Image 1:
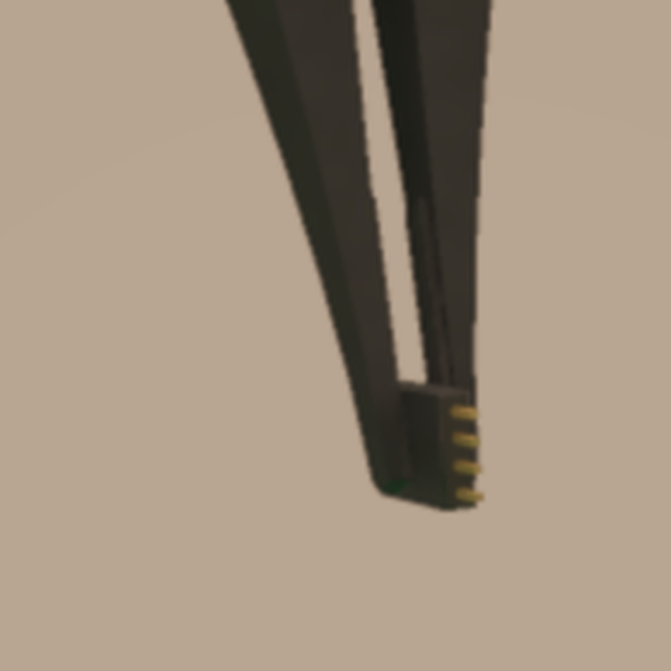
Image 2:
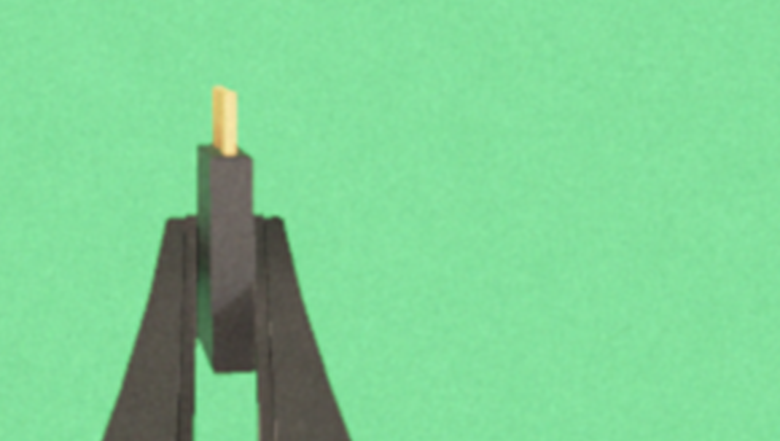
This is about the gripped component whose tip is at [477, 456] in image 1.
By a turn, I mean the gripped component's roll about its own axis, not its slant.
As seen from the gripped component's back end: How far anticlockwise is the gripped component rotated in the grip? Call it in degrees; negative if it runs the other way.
-7
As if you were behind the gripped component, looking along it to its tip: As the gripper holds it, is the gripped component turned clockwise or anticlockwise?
clockwise
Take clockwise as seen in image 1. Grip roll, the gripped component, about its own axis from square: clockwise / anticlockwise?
anticlockwise
